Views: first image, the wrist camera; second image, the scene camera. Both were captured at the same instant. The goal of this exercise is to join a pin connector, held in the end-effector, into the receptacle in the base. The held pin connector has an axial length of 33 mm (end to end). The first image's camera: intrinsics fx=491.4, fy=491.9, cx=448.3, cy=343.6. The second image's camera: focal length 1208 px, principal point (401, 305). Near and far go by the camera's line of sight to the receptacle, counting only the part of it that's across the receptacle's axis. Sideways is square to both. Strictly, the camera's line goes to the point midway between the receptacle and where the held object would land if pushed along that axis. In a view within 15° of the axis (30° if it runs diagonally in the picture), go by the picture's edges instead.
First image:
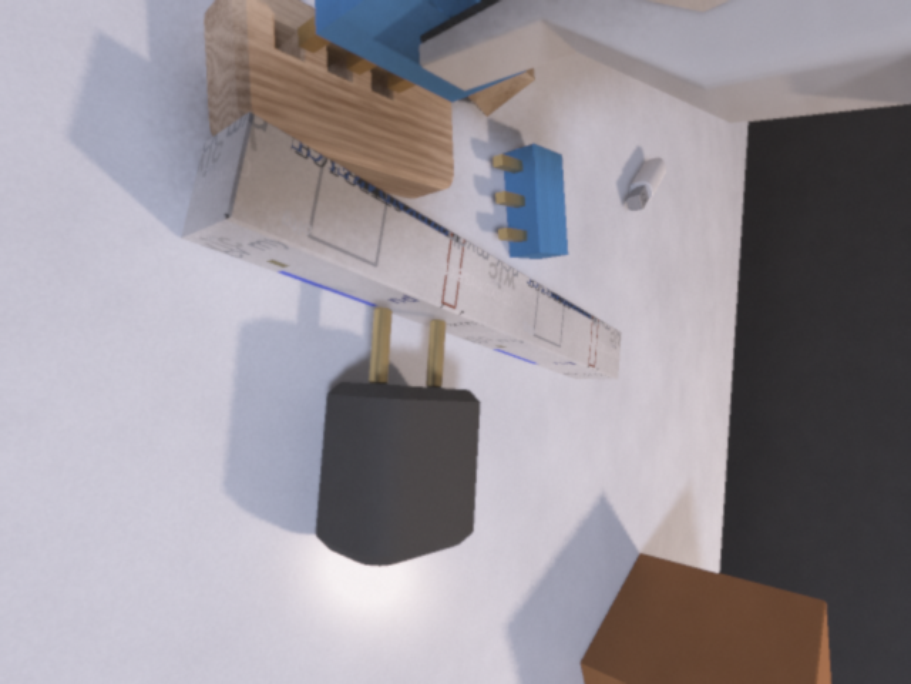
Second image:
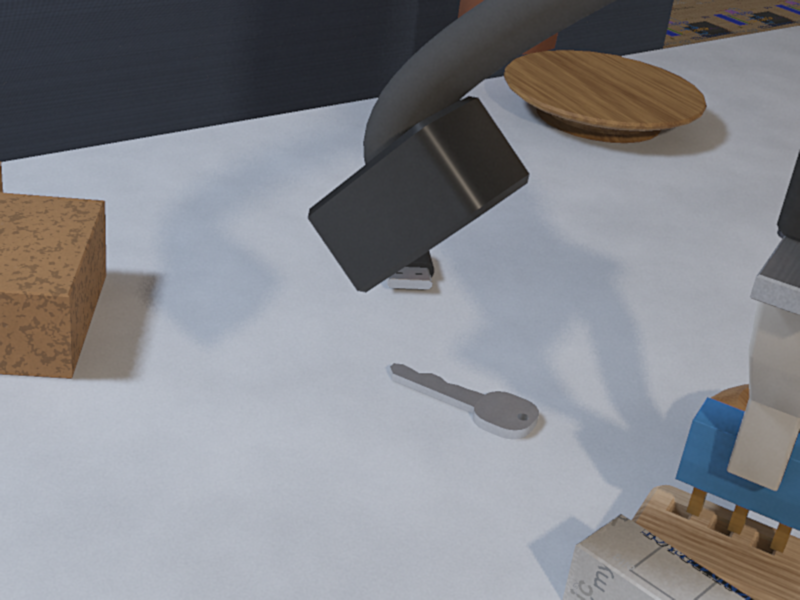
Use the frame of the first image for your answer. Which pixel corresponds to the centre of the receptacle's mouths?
(339, 61)
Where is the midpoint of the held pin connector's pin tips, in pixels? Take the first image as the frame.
(353, 64)
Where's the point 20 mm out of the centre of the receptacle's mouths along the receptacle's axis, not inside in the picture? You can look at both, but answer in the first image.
(402, 19)
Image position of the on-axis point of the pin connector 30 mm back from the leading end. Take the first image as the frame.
(457, 2)
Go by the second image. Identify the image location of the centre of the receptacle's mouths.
(722, 525)
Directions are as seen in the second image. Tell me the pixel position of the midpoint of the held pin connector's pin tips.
(735, 528)
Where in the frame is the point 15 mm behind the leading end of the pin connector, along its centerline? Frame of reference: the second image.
(749, 487)
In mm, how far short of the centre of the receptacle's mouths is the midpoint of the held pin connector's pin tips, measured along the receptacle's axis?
0 mm
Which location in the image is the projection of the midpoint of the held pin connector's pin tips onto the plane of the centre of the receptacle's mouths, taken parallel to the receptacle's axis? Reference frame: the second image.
(735, 529)
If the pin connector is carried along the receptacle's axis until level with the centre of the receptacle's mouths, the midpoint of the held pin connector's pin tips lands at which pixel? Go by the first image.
(352, 64)
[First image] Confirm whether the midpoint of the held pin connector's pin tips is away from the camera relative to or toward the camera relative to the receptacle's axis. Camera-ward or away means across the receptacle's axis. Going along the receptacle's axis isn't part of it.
away
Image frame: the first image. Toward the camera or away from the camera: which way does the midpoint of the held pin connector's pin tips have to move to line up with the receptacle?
toward
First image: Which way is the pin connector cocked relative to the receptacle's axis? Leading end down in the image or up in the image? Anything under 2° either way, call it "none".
none
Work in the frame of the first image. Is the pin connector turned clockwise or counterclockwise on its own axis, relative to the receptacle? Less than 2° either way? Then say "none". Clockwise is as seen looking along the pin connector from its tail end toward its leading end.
none
